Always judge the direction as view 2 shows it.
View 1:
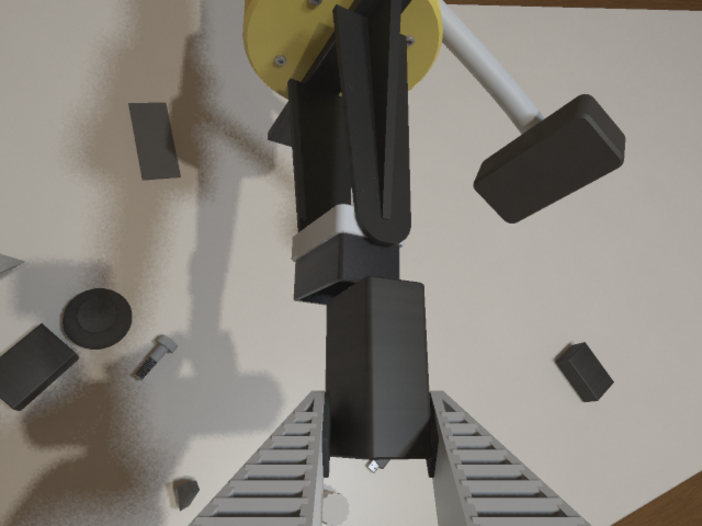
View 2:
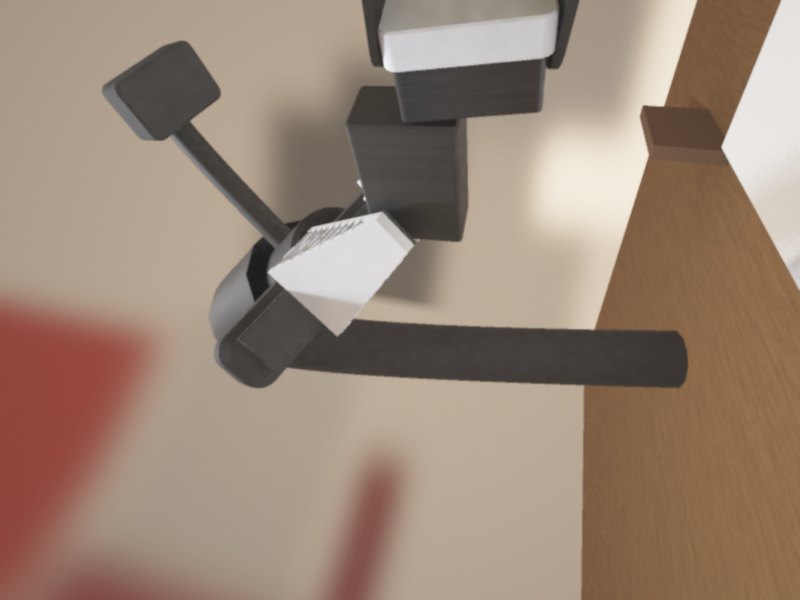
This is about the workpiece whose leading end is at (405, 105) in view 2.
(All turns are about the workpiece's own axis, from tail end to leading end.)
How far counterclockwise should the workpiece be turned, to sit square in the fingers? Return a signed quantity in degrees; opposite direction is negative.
-24
